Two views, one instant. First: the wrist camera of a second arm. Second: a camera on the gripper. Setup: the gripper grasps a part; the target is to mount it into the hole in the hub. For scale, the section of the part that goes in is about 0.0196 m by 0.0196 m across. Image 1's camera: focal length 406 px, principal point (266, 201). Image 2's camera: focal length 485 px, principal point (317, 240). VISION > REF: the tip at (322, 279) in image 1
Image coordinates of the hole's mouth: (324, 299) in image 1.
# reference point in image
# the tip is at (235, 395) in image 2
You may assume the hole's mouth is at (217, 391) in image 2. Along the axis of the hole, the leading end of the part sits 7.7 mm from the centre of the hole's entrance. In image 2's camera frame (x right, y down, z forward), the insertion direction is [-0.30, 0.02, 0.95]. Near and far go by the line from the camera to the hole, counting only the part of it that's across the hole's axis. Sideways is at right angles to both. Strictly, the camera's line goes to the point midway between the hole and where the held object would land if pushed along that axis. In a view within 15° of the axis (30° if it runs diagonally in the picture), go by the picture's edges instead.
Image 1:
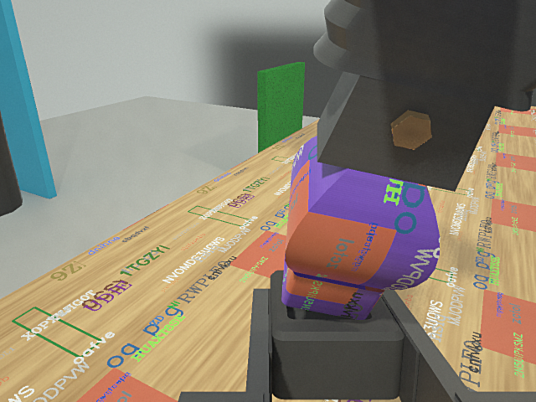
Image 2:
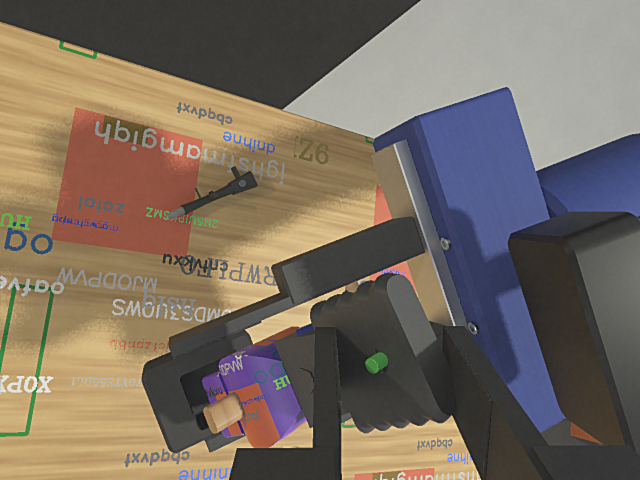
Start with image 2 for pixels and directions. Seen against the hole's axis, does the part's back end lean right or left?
right
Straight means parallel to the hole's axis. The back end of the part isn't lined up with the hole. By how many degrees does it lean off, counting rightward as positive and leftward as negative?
+30°
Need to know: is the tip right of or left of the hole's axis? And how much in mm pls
4.7 mm right
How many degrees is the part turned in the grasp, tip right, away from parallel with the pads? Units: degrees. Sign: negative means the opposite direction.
-40
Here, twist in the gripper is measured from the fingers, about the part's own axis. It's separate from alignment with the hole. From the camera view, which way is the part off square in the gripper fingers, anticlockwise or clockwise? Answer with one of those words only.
anticlockwise
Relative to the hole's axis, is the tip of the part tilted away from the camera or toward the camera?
away
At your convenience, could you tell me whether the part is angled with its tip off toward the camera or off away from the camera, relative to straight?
Away
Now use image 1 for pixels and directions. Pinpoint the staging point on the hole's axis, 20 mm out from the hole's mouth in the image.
(327, 224)
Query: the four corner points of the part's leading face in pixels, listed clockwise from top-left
(287, 242), (357, 256), (363, 320), (282, 305)
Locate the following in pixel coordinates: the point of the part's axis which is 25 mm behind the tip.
(358, 204)
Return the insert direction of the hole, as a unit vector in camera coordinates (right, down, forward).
[0.00, 0.97, 0.22]
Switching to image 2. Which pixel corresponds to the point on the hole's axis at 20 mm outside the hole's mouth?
(224, 410)
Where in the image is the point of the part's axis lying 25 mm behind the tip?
(280, 383)
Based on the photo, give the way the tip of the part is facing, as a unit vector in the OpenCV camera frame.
[-0.63, 0.36, 0.68]
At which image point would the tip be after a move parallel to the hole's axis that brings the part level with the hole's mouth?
(232, 389)
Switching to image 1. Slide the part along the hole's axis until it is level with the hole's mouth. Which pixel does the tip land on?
(321, 308)
